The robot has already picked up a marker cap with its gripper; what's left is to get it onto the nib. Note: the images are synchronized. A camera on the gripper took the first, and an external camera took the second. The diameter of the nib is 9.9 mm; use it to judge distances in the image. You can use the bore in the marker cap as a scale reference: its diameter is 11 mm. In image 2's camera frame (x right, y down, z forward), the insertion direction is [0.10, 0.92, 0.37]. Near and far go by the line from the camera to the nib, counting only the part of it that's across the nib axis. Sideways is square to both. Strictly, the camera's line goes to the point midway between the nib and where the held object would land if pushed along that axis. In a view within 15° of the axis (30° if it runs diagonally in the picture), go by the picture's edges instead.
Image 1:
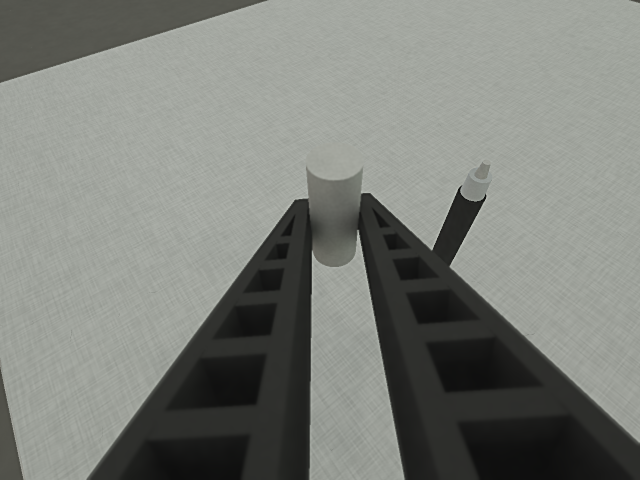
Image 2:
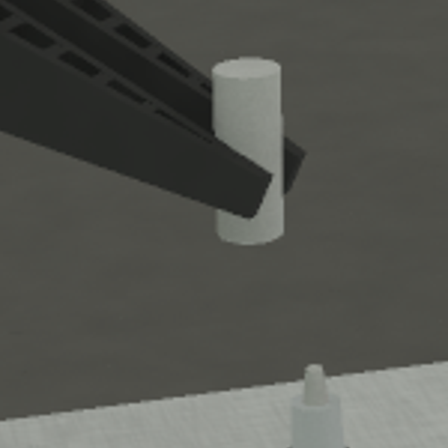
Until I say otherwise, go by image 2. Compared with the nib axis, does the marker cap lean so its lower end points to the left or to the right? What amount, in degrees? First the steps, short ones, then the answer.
Lower end at (250, 233)
30 mm back along its center line: (247, 94)
If it were straight, that would be at (243, 94)
The difference has a component of 3.9 px to the right
At about 4.98 px/mm, that's 3.9 / 4.98 = 0.8 mm
Its top leans asin(0.8 / 30) = 2° that way, so its lower end points to the left
So: 2° left
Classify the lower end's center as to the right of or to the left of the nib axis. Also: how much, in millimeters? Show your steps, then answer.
Lower end at (250, 233), nib at (314, 367)
Gap along the axis ≈ 0.3 mm
Pushed straight on, it lands at (250, 234)
Its miss has a component of 57.1 px to the left
Scale that way ≈ 5.19 px/mm
Offset = 57.1 / 5.19 = 11.0 mm
So: 11.0 mm left
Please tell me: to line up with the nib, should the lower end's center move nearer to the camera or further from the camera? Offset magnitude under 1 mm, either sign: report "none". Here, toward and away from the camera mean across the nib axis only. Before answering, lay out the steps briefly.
Image 2: lower end at (250, 233), nib at (314, 367)
Image 1: lower end at (334, 249), nib at (486, 162)
Let g be the gap along the axis, d the offset away from image 2's camera, and s the offset to the right in image 2
s ≈ -11.0 mm
In image 2 it looks 28.4 mm out along the axis: 0.92 g + 0.4 d = 28.4
In image 1 it looks -38.9 mm out along the axis: 0.8 g - 0.5 d + 0.33 s = -38.9
Solving: g = 0.1 mm, d = 70.7 mm
So: nearer
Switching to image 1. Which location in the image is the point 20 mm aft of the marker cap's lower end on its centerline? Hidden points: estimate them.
(334, 206)
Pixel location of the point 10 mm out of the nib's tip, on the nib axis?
(497, 140)
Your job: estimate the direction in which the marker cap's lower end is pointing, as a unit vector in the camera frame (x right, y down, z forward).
[0.03, 0.61, 0.79]
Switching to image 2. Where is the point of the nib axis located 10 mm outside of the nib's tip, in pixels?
(312, 317)
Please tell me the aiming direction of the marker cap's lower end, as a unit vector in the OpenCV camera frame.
[0.07, 0.92, 0.38]
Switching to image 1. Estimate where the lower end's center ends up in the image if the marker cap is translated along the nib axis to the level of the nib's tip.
(334, 250)
